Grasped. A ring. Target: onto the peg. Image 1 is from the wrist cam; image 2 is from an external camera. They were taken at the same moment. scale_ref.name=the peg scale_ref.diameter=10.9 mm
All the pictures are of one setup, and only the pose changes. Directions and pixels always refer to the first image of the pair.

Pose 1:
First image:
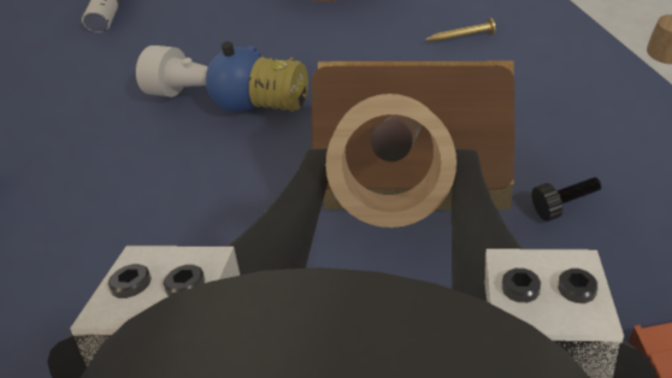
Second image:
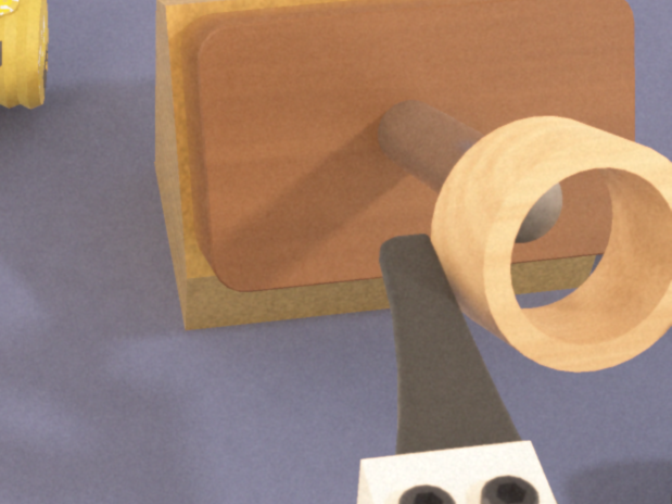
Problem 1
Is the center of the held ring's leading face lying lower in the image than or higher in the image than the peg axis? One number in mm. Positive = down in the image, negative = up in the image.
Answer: +2.2
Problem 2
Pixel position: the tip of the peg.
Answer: (391, 140)
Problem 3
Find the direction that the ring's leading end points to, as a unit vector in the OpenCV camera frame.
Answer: [-0.10, -0.08, 0.99]

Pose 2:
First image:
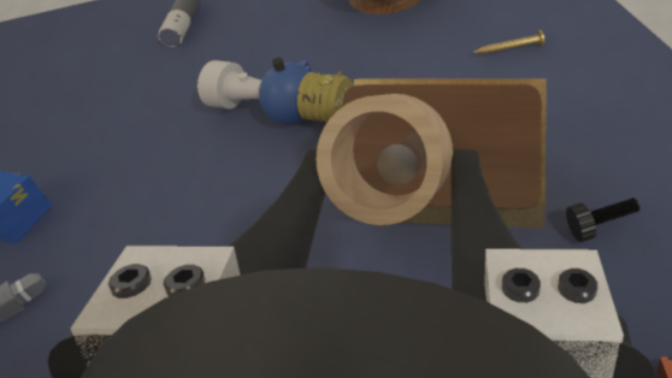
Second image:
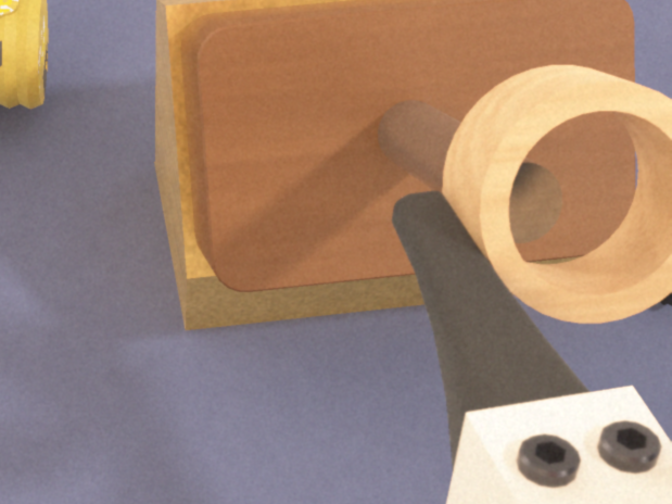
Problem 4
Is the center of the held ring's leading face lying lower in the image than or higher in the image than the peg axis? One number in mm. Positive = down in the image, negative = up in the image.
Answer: -4.6
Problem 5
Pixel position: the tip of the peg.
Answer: (397, 164)
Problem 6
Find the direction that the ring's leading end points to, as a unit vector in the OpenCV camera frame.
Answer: [0.17, -0.04, 0.98]

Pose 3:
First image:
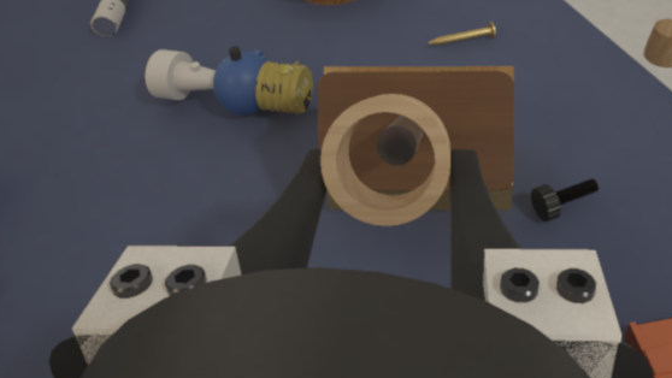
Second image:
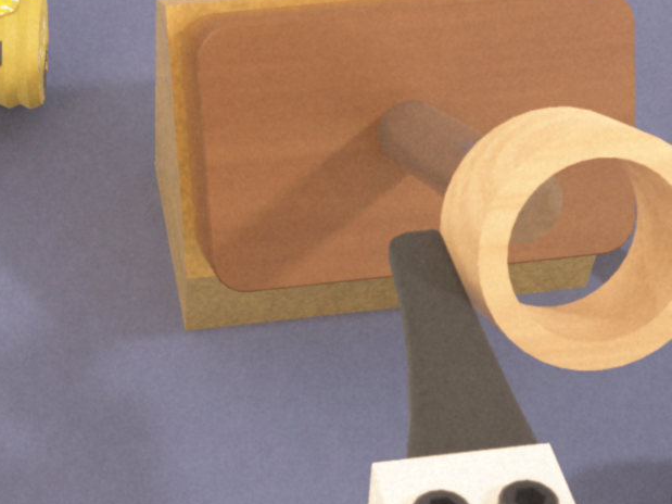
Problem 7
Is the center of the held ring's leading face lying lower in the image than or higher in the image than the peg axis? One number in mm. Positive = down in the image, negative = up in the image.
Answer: 0.0
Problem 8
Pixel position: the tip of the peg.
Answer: (396, 145)
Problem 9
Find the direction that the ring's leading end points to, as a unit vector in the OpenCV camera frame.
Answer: [0.03, -0.05, 1.00]

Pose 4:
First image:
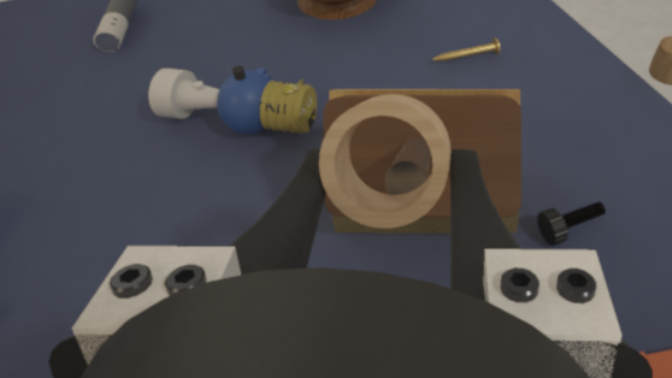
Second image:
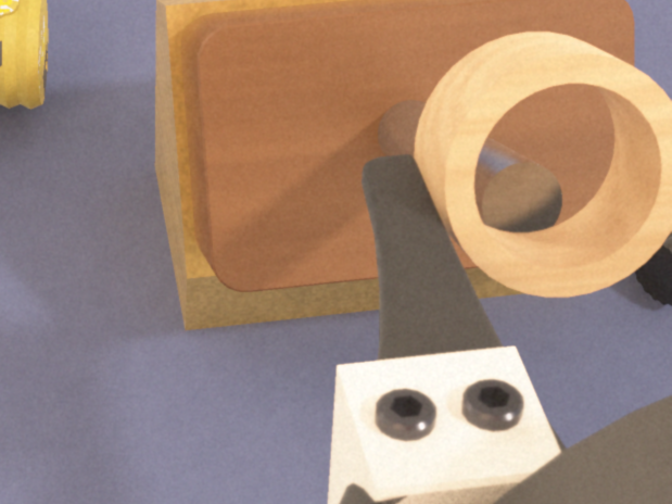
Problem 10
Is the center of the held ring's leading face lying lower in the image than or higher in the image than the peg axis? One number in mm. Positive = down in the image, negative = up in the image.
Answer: -9.3
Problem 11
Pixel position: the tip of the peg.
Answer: (405, 181)
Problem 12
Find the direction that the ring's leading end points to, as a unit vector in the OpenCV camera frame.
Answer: [0.07, -0.10, 0.99]
